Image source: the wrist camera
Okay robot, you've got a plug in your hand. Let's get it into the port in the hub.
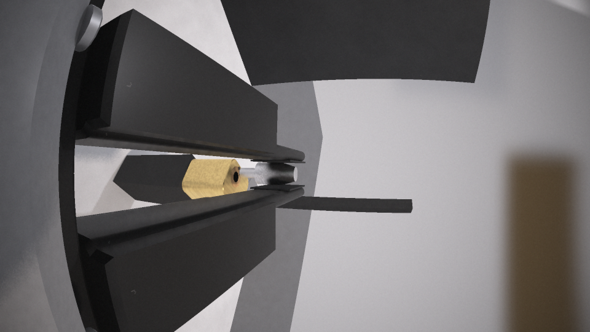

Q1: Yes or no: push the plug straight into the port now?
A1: No. Move the plug 0.0024 m toward the bottom of the picture. Then slide it straight in.
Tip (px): (240, 172)
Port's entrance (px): (235, 176)
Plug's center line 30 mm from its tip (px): (293, 174)
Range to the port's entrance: 14.1 cm
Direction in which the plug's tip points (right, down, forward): [-0.96, -0.02, 0.26]
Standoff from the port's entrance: 0.0029 m
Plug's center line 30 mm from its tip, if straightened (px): (293, 174)
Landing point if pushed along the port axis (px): (235, 172)
